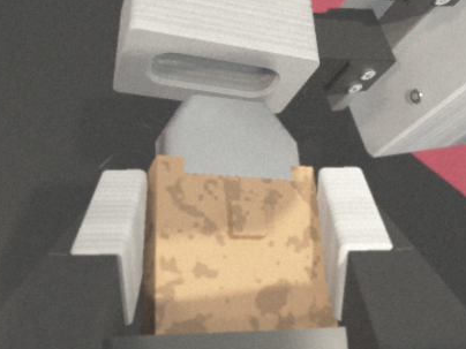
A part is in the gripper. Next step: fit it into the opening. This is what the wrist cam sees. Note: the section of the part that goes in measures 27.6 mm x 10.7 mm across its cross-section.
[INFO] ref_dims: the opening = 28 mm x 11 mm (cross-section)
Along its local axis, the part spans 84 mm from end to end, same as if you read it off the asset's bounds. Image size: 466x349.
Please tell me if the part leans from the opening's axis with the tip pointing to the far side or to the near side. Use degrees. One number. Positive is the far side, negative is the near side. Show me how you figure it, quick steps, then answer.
If it were straight, the part would be seen about 60° from end-on
It's seen about 60° from end-on
Its tail end leans 60 - 60 = 0°
=> 0
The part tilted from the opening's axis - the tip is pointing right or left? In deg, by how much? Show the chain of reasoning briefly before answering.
Tip at (225, 107)
30 mm back along its center line: (235, 257)
If it were straight, that would be at (228, 257)
The difference has a component of 6.8 px right
At about 5.79 px/mm, that's 6.8 / 5.79 = 1.2 mm
Its tail end leans asin(1.2 / 30) = 2° that way, so its tip points left
=> 2° left
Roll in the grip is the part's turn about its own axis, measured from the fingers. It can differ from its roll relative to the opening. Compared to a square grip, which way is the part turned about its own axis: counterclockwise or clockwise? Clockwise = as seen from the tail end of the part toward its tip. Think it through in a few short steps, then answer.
Across its tip, its midline runs from (182, 102) to (265, 112)
Square in the fingers, that would run from (181, 110) to (269, 104)
So it's rolled about 20° clockwise
=> Clockwise
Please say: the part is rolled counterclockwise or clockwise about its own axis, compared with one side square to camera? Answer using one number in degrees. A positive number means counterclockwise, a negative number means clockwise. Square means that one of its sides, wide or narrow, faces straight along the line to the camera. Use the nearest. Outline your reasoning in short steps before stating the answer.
Across its tip, its midline runs from (182, 102) to (265, 112)
Square to the camera, that would run from (181, 110) to (269, 104)
So it's rolled about 21° clockwise
=> -21
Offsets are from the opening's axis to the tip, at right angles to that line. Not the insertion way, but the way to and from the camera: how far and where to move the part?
5.7 mm farther from the camera
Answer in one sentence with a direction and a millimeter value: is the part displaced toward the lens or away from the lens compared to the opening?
It is displaced 5.7 mm toward the lens.
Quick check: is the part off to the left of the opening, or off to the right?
It's off to the right.
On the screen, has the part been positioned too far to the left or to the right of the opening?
It has been positioned too far to the right.
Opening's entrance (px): (214, 76)
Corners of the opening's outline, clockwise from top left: (157, 52), (281, 73), (263, 97), (147, 79)
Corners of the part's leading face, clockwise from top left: (187, 93), (272, 104), (259, 120), (177, 111)
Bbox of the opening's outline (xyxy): [147, 52, 281, 97]
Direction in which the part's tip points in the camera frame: [-0.09, -0.84, 0.54]
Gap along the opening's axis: 11.3 mm
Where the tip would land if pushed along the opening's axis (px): (224, 61)
